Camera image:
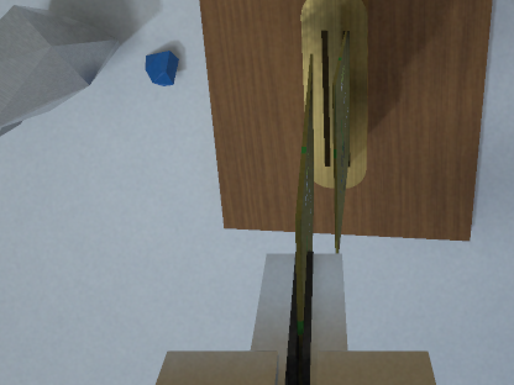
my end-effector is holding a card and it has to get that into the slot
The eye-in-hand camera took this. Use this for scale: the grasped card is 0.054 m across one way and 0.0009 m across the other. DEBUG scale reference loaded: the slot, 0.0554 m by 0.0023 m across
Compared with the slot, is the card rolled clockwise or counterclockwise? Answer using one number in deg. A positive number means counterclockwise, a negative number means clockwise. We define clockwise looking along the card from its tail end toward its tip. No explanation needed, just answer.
-1

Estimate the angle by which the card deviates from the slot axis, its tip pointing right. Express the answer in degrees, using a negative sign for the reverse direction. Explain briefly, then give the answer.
Tip at [312, 130]
50 mm back along its center line: [307, 223]
If it were straight, that would be at [284, 226]
The difference has a component of 21.0 px right
At about 4.28 px/mm, that's 21.0 / 4.28 = 4.9 mm
Its tail end leans asin(4.9 / 50) = 6° that way, so its tip points left
Final answer: -6

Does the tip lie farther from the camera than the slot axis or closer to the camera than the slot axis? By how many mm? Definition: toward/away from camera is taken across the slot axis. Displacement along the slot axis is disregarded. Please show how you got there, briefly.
Tip at [312, 130], slot at [326, 101]
Gap along the axis ≈ 20.7 mm
Pushed straight in, it lands at [319, 105]
Its miss has a component of 5.5 px farther from the camera
Scale that way ≈ 2.42 px/mm
Offset = 5.5 / 2.42 = 2.3 mm
Final answer: Farther, 2.3 mm

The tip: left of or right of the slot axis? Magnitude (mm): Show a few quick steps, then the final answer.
Tip at [312, 130], slot at [326, 101]
Gap along the axis ≈ 20.7 mm
Pushed straight in, it lands at [319, 105]
Its miss has a component of 5.8 px left
Scale that way ≈ 2.65 px/mm
Offset = 5.8 / 2.65 = 2.2 mm
Final answer: Left, 2.2 mm

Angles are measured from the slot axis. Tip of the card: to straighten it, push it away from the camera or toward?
Toward

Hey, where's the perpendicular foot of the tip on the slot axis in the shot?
[320, 126]
